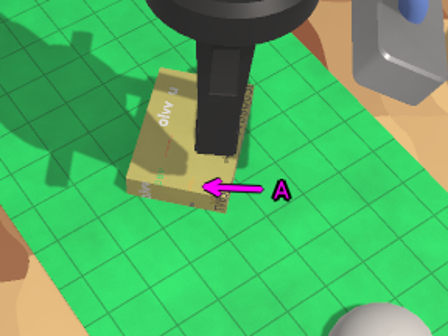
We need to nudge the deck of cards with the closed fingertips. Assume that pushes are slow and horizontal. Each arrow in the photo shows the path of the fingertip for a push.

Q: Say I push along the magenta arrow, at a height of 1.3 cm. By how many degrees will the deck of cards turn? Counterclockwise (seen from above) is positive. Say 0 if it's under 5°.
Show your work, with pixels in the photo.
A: The push goes from (260, 189) to (206, 186).
In the photo, it goes mostly left.
The center of mass is at (192, 138).
The push's line passes below the center of mass.
Pushing left, below the center of mass, turns it clockwise.
Answer: -23
